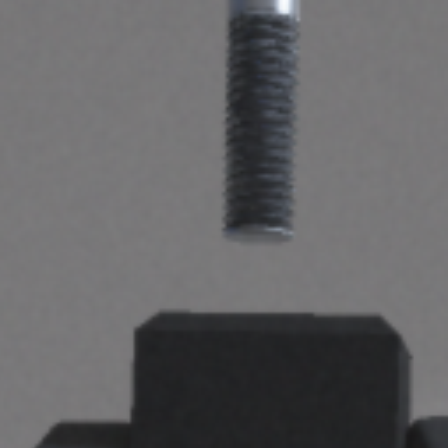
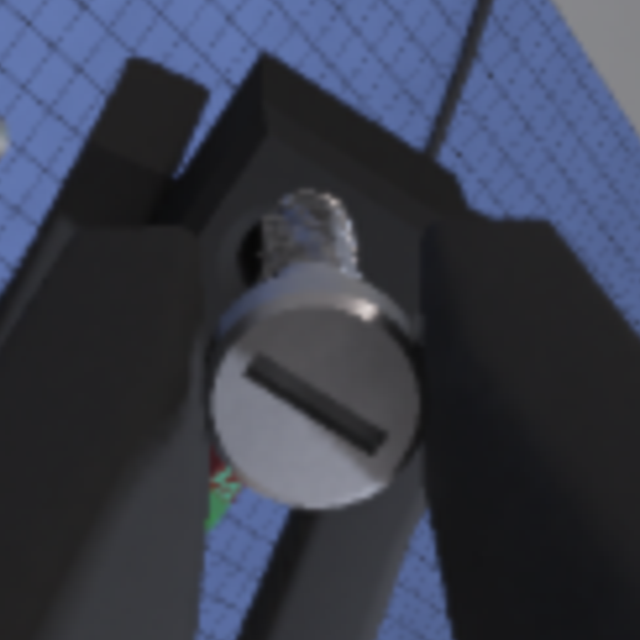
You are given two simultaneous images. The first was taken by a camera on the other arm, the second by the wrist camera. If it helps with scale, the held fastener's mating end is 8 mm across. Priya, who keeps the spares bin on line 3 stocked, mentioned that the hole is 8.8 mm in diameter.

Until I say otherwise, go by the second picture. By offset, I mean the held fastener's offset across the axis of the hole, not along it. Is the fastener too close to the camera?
Yes.
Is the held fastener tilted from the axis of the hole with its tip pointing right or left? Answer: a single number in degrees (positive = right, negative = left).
0
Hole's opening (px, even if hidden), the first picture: (260, 324)
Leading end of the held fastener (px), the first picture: (258, 238)
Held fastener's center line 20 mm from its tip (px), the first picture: (262, 50)
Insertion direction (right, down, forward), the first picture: [-0.03, 1.00, -0.05]
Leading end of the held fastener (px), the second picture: (307, 233)
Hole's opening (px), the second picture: (283, 265)
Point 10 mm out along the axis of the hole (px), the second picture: (284, 296)
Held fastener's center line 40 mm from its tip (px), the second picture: (314, 382)
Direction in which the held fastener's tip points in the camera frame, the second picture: [0.05, -0.22, 0.97]
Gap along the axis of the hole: 10 mm
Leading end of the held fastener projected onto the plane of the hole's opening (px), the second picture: (305, 206)
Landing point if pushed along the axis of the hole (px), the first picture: (254, 330)
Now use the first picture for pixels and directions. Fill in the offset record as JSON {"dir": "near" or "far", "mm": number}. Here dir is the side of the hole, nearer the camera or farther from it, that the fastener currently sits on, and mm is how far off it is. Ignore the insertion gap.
{"dir": "far", "mm": 6}
